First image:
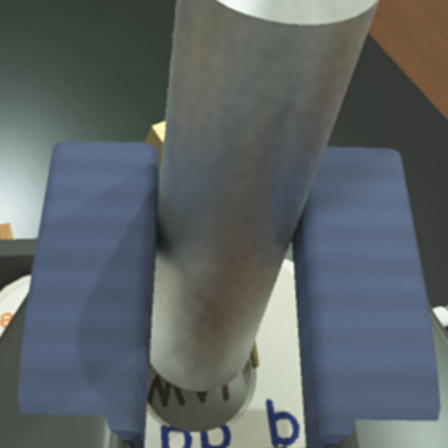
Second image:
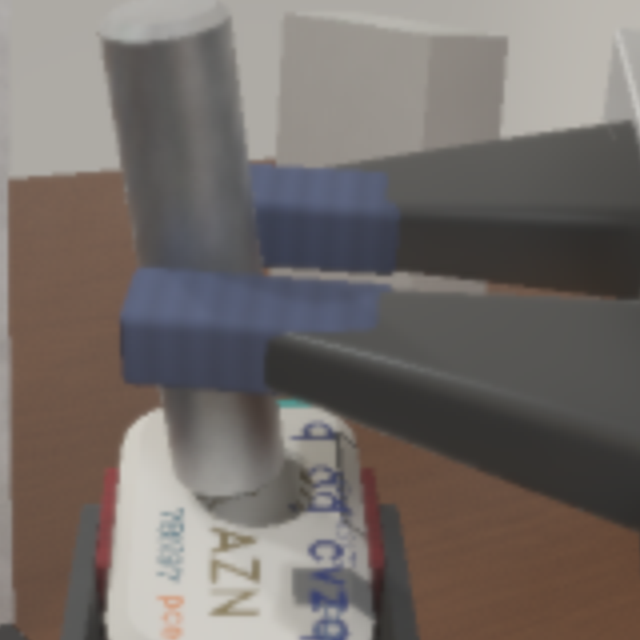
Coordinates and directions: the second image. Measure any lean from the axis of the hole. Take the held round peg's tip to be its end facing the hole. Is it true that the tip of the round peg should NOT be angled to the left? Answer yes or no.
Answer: no
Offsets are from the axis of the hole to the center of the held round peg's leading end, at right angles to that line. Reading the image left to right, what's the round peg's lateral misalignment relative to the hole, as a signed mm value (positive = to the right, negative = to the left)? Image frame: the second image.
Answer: -3.0 mm
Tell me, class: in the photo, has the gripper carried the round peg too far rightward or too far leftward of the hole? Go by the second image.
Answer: It has carried it too far leftward.
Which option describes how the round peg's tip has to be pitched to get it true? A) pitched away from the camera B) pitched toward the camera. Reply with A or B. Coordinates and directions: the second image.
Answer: A
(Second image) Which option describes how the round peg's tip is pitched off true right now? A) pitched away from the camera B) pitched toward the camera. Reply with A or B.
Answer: B
